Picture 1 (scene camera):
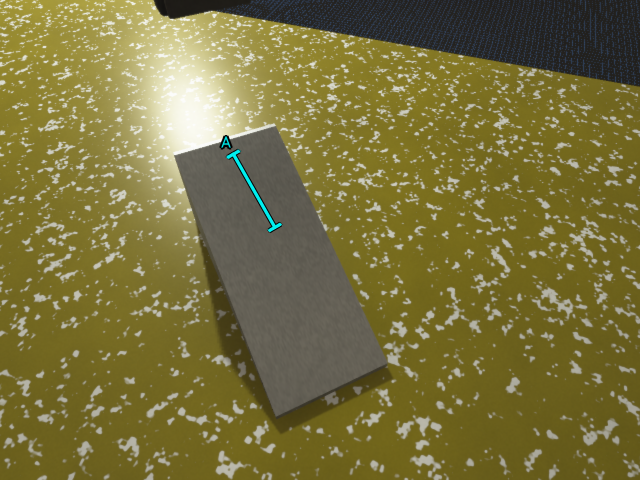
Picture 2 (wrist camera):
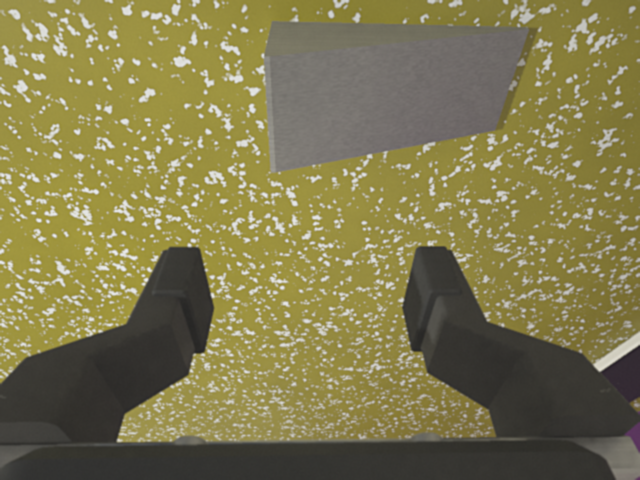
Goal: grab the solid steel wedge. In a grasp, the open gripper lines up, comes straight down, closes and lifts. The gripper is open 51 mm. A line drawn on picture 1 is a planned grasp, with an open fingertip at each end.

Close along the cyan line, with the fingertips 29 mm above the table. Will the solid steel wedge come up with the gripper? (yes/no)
no
